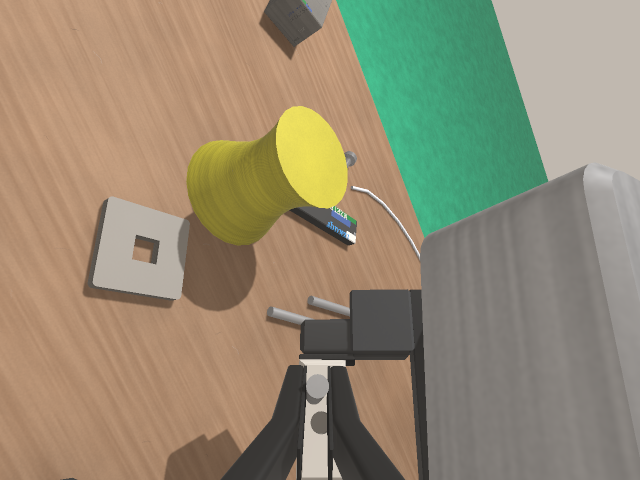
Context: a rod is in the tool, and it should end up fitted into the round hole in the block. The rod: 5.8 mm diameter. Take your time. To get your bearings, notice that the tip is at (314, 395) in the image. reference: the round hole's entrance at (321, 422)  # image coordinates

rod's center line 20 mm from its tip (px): (315, 392)
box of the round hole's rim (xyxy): [310, 411, 331, 434]
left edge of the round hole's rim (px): (310, 422)
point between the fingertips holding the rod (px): (316, 382)
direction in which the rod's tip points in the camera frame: [-0.03, 0.39, 0.92]
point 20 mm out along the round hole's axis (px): (323, 422)
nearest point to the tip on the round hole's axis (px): (321, 422)
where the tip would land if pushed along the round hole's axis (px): (313, 396)

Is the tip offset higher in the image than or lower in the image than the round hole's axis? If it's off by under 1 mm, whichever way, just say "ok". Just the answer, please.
higher

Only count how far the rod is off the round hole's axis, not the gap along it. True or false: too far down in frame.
False
